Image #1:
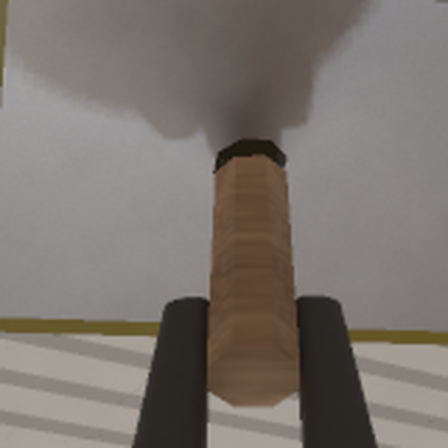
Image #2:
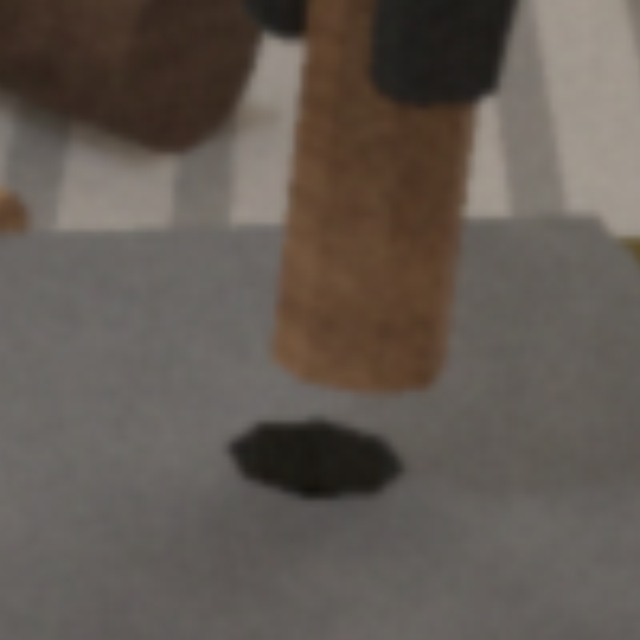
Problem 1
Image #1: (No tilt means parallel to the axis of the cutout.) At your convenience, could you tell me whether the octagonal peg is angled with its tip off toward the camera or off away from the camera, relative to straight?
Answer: Away
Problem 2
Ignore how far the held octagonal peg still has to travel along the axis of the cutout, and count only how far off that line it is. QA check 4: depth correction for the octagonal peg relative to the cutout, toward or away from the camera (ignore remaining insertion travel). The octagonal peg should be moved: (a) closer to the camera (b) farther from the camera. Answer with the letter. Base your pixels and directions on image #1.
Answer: b
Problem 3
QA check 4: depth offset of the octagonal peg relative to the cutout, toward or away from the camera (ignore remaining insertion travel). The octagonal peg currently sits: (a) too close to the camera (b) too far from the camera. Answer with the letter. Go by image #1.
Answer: a
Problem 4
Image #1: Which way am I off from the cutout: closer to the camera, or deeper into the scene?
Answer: Closer to the camera.
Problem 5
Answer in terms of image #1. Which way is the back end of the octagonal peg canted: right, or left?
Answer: It's canted left.
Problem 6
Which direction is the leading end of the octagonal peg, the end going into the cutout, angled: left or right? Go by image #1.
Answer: right
